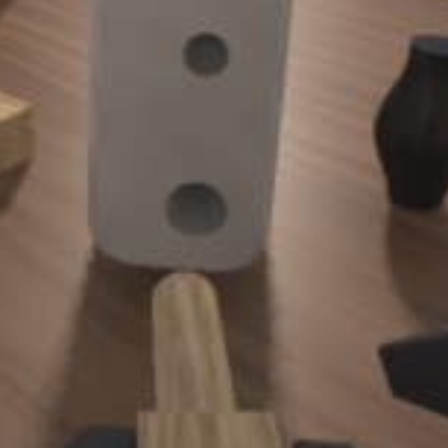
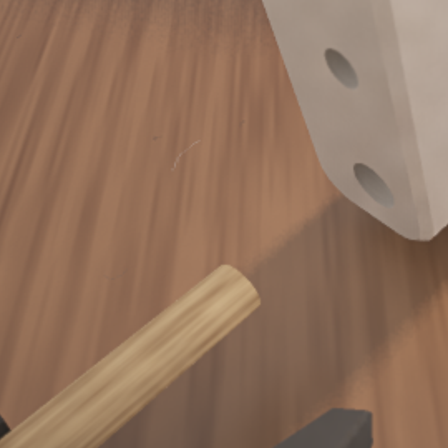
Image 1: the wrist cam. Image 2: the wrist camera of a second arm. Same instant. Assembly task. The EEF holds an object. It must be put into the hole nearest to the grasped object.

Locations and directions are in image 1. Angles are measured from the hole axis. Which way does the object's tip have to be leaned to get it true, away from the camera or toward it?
Toward
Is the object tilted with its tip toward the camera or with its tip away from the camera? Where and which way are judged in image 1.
It's tilted 8.2° with its tip away from the camera.
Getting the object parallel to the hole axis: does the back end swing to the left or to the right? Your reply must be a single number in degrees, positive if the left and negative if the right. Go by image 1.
6.0
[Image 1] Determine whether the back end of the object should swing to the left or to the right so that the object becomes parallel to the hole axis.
left
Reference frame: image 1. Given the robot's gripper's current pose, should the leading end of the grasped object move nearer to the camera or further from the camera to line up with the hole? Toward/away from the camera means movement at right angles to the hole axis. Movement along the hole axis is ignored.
further
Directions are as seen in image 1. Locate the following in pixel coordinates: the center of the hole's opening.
(196, 210)
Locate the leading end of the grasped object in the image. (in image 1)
(183, 300)
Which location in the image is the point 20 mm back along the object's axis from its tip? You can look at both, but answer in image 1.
(192, 375)
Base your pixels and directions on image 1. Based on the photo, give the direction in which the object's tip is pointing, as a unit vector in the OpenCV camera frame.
[-0.03, -0.25, 0.97]
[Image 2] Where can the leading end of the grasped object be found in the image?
(240, 285)
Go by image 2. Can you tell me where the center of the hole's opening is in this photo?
(373, 185)
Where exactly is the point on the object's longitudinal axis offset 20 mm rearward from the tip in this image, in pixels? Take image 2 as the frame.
(136, 372)
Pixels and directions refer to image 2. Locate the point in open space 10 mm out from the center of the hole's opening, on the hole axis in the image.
(335, 218)
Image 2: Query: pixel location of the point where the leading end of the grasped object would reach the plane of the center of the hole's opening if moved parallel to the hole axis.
(370, 177)
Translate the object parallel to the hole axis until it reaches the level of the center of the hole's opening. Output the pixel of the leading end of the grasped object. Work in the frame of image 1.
(194, 199)
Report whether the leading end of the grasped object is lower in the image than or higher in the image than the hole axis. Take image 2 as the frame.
higher
